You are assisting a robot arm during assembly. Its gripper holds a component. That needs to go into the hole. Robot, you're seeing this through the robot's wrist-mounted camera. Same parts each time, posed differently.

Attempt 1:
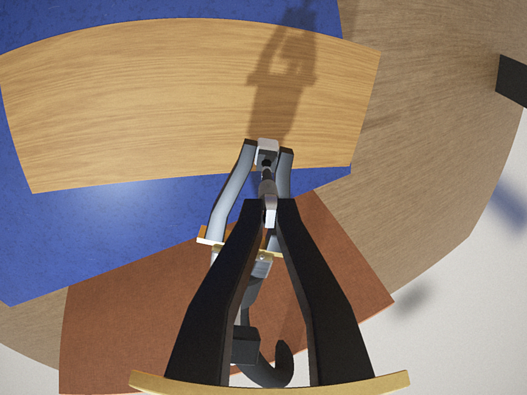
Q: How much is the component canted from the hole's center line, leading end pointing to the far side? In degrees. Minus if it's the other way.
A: 0
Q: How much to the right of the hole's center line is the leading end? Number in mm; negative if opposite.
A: 0
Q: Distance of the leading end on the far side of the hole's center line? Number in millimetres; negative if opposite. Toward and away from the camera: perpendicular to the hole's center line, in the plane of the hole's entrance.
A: +1
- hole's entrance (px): (266, 163)

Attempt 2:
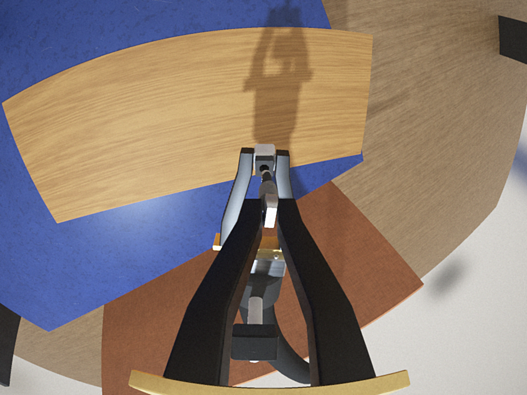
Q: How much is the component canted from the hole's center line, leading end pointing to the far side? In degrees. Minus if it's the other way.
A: +5
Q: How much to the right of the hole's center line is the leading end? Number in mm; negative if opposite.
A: +1
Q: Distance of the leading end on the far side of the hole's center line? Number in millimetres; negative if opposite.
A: -3
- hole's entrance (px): (264, 168)

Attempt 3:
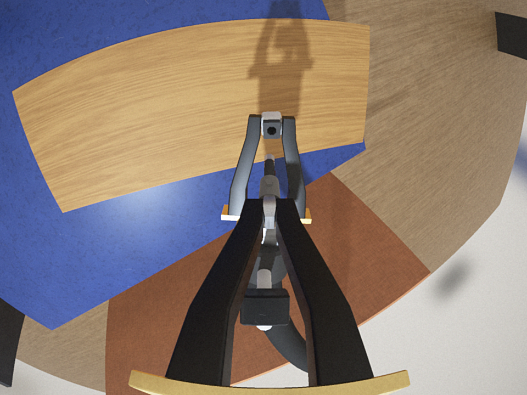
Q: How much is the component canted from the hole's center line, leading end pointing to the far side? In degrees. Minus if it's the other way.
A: -16
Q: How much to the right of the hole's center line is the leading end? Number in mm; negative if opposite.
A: -2
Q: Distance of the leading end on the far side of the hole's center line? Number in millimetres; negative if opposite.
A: +5
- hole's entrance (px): (271, 130)
